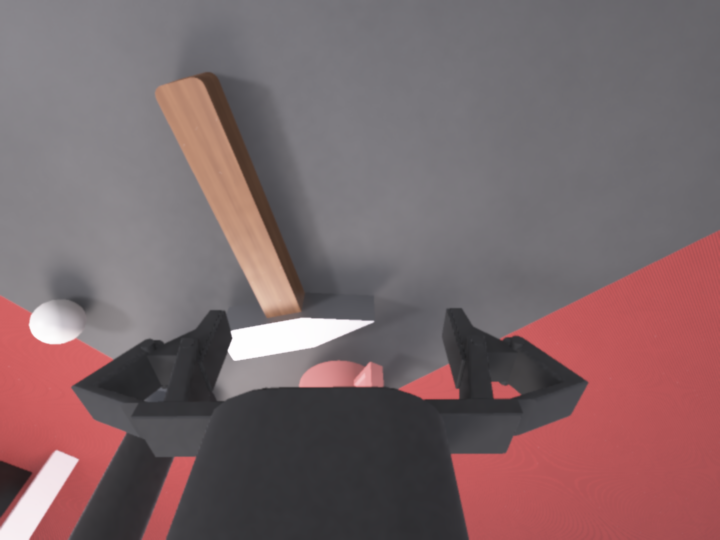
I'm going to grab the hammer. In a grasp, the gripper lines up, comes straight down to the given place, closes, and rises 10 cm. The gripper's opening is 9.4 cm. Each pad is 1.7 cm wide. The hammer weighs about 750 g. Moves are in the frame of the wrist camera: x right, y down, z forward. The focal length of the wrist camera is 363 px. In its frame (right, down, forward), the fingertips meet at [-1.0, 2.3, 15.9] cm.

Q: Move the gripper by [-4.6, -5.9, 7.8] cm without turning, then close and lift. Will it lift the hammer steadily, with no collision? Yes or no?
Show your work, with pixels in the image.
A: Open fingertips: [201, 216] and [345, 215]
Their height above the table: 1.5 cm
Way in: clear.
The fingers overlap it by 0.8 cm from their tips.
Width at the pads: 2.7 cm
Once gripped, the pads press on it head-on.
Weight: about 750 g
Center of mass: [284, 315], 8.9 cm horizontally from the middle of where it's gripped
That's more twist than the pads can resist.
Answer: No
